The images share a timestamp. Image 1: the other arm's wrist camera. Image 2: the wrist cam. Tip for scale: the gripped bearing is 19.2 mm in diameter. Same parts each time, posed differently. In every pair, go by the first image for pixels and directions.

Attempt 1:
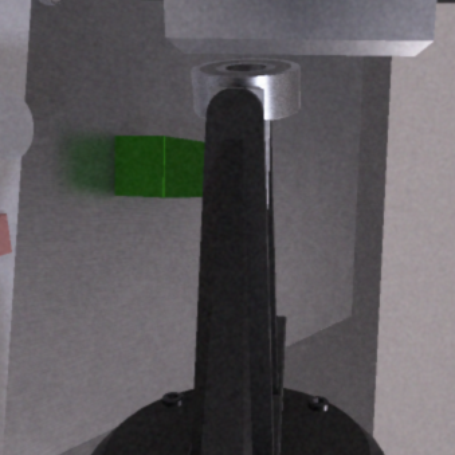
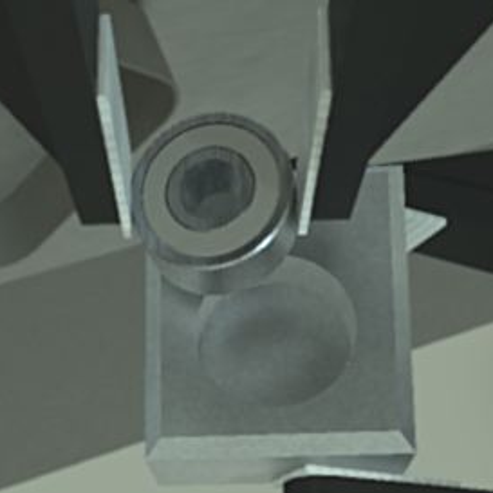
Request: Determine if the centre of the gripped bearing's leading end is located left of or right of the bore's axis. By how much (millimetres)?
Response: left, 12.9 mm

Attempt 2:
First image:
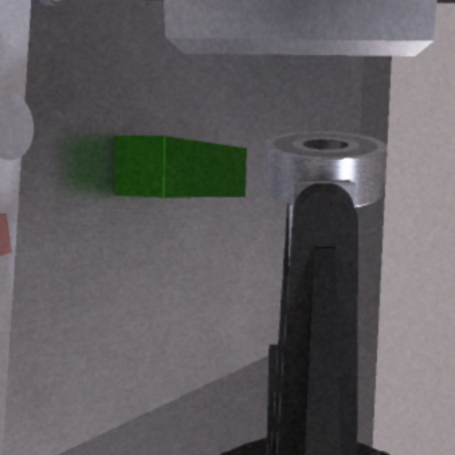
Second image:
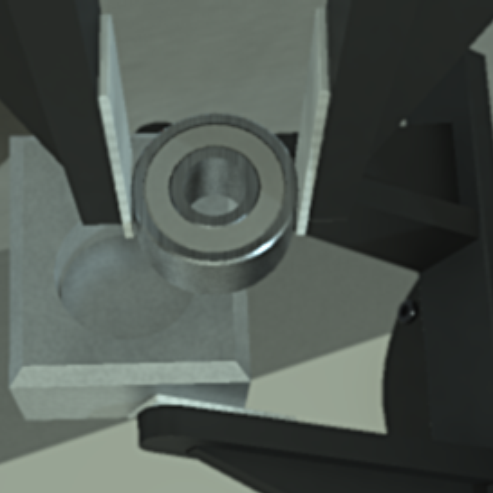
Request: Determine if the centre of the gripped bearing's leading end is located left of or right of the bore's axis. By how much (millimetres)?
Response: right, 1.1 mm

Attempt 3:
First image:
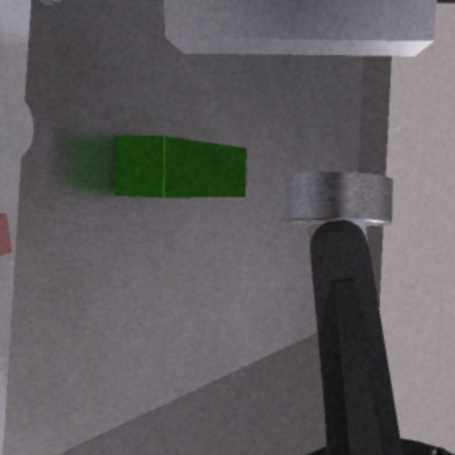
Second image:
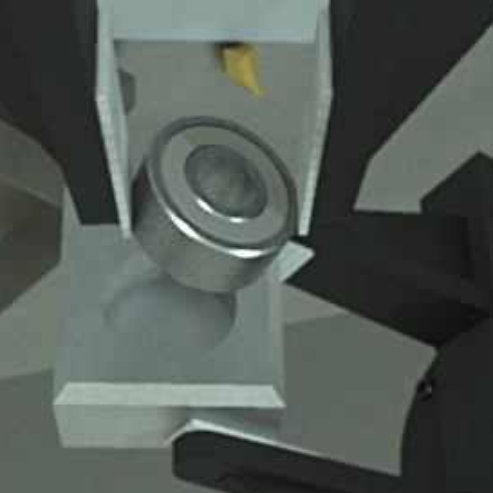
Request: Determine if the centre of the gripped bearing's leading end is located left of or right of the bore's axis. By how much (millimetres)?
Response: right, 3.3 mm

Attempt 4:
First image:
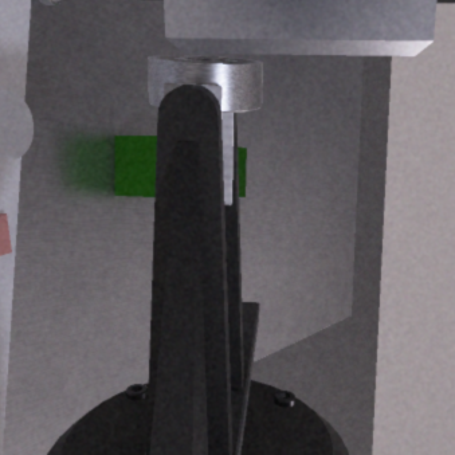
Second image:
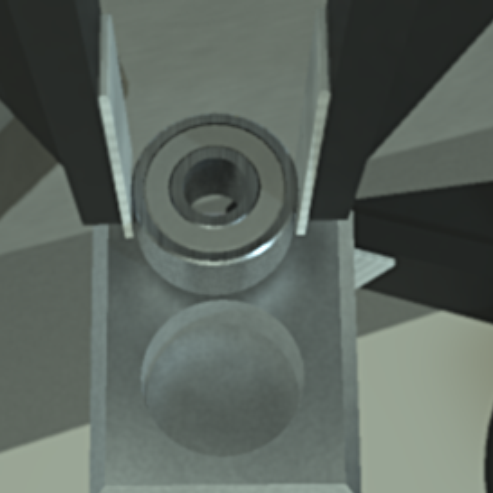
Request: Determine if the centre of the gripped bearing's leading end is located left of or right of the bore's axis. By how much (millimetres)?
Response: left, 19.1 mm

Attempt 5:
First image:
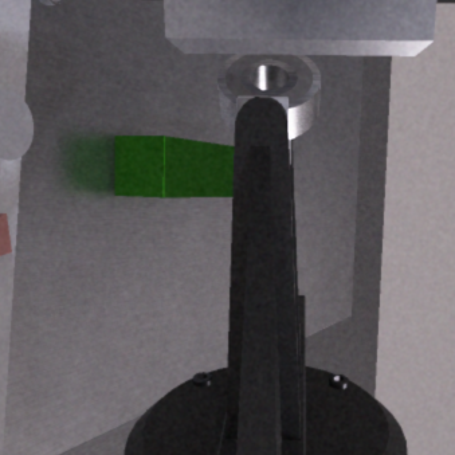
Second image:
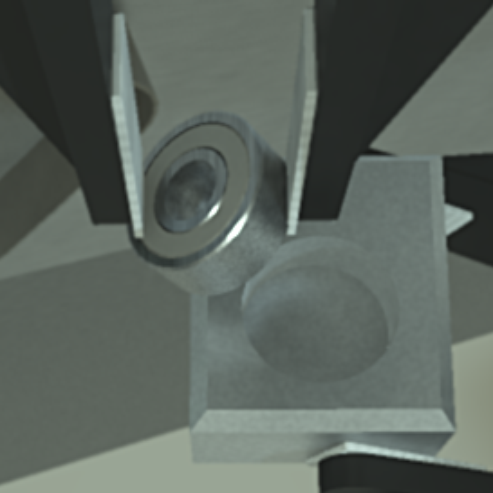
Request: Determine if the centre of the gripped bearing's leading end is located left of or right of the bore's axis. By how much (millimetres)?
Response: left, 9.0 mm
